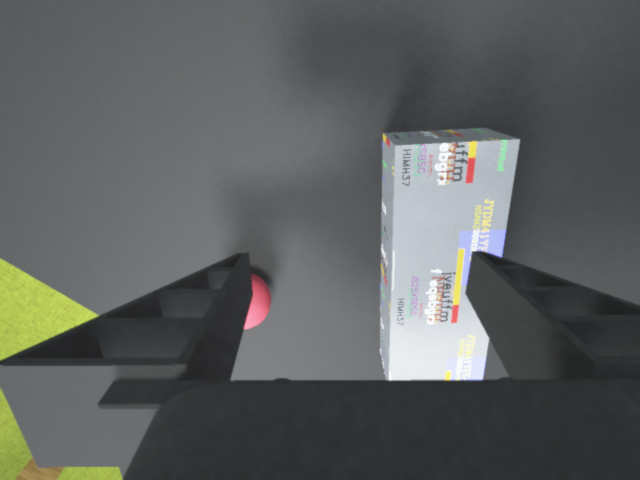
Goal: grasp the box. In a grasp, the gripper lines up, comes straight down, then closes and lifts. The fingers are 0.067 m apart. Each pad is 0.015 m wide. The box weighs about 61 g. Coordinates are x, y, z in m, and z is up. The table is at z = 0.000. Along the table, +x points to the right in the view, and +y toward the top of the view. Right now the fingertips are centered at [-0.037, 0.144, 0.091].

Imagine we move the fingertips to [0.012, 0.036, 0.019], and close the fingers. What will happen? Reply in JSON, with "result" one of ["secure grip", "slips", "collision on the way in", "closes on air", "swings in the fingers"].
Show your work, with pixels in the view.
Open fingertips: [367, 374] and [480, 373]
Their height above the table: 0.019 m
Way in: clear.
The fingers overlap it by 0.017 m from their tips.
Width at the pads: 0.049 m
Once gripped, the pads press on it head-on.
Weight: about 61 g
Center of mass: [434, 267], 0.067 m horizontally from the middle of where it's gripped
The pads can hold that.
Answer: {"result": "secure grip"}

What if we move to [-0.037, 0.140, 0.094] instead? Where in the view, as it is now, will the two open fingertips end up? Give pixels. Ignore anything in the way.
[250, 289] and [469, 287]

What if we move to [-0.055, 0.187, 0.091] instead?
[170, 129] and [424, 125]

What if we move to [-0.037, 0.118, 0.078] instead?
[262, 317] and [445, 316]

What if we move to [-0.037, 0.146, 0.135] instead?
[211, 367] and [546, 366]
